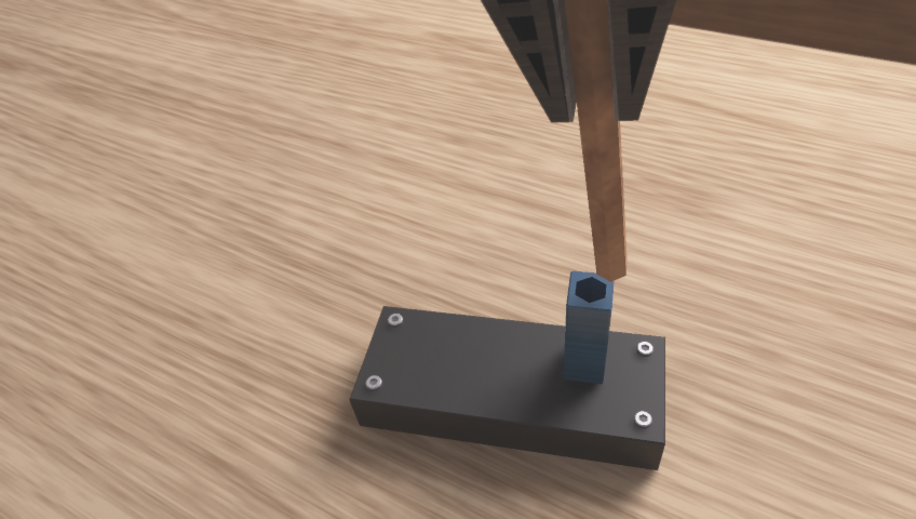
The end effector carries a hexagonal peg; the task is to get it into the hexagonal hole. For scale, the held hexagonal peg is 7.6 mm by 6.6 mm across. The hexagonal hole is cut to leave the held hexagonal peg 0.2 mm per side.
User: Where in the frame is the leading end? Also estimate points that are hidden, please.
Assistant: [611, 268]
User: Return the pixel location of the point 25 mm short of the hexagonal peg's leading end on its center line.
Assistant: [605, 196]
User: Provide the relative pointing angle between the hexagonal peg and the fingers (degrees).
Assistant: 0 degrees
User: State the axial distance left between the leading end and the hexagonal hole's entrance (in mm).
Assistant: 7.0 mm
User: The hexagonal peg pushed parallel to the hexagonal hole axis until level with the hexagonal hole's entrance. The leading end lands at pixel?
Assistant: [609, 287]
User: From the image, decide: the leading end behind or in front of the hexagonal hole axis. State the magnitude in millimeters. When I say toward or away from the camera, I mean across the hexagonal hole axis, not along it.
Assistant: Behind, 1.1 mm
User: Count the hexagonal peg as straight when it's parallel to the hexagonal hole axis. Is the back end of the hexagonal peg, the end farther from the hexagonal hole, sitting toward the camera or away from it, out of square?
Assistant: Toward the camera
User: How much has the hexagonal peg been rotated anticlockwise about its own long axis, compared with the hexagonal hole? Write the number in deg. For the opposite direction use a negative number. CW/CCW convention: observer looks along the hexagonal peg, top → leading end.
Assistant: -1
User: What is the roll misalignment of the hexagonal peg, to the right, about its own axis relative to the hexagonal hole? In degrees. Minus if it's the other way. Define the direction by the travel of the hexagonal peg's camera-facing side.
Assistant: -1
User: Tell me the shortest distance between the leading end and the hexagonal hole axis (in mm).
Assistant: 4.5 mm
